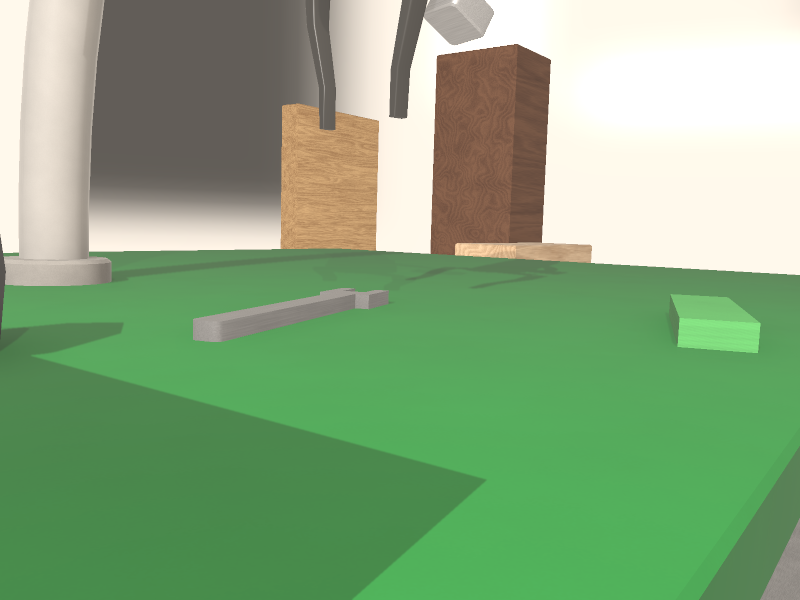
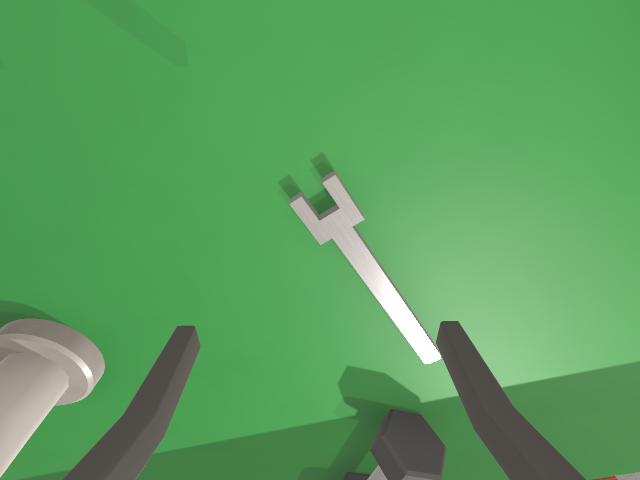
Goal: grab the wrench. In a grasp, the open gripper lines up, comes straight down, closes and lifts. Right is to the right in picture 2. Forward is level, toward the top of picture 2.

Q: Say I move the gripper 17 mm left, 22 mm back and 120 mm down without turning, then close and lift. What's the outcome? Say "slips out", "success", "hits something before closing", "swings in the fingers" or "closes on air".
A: hits something before closing

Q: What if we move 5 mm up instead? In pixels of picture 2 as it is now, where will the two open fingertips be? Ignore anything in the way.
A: (192, 349) and (443, 345)

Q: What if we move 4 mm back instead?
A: (200, 346) and (435, 341)

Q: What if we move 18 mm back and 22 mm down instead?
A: (222, 330) and (412, 326)
